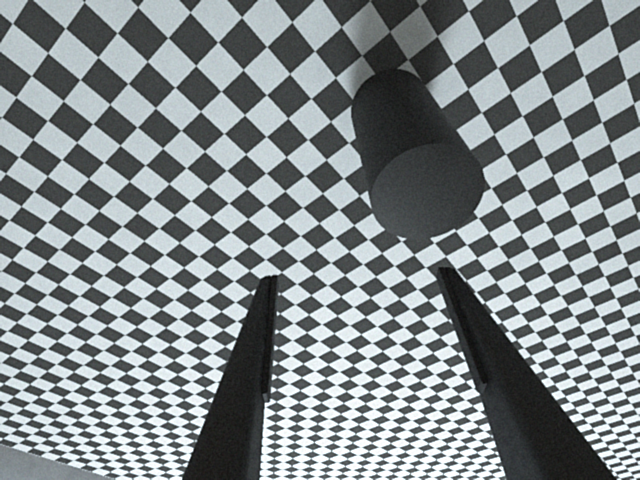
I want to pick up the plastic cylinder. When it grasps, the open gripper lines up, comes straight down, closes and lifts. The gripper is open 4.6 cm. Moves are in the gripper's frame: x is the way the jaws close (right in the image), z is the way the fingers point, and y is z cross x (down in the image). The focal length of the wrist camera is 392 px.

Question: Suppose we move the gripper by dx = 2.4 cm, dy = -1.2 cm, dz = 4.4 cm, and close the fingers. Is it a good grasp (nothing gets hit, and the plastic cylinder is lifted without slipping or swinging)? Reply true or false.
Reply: true

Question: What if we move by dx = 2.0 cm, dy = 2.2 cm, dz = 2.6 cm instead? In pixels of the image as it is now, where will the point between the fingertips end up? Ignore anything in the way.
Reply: (403, 265)

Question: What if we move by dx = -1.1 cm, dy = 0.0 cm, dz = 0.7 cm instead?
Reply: (320, 261)

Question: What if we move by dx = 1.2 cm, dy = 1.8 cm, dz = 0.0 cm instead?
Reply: (393, 314)

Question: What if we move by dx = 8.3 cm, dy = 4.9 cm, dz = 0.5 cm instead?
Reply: (572, 347)
